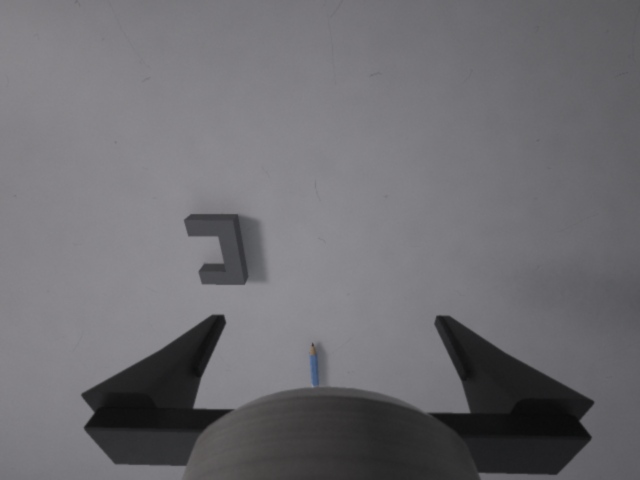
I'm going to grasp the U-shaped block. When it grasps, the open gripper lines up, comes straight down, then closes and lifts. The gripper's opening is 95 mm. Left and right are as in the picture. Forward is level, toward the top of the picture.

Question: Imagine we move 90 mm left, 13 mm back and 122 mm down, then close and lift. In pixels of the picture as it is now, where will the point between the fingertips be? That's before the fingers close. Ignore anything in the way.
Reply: [228, 226]

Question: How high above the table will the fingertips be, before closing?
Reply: 5 mm

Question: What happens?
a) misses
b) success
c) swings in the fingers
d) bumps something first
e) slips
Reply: b

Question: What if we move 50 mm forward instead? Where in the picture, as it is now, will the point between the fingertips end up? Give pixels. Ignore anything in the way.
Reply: [331, 218]

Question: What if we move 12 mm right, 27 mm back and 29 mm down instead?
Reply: [347, 316]
